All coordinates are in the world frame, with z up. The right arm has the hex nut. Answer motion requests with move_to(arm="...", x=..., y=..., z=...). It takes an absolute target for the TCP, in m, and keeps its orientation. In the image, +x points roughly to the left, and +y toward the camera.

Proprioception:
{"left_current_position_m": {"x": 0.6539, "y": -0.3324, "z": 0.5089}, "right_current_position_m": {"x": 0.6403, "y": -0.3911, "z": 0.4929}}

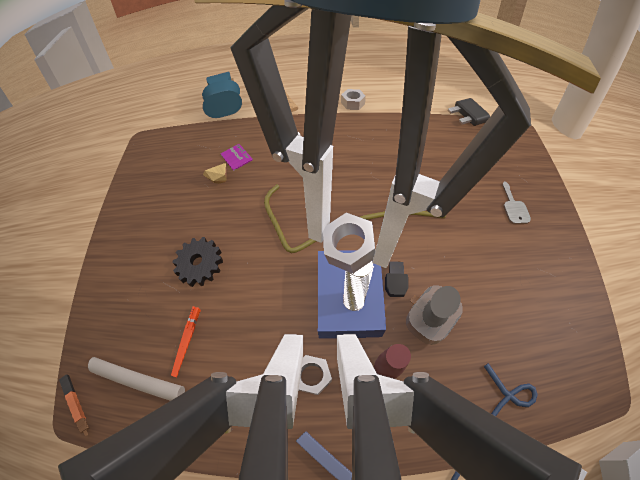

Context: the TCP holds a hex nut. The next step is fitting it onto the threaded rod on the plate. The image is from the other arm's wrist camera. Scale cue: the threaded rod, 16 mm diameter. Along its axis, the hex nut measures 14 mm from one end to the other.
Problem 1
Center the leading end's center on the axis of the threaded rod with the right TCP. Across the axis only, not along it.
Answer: move_to(arm="right", x=0.6348, y=-0.3882, z=0.4929)
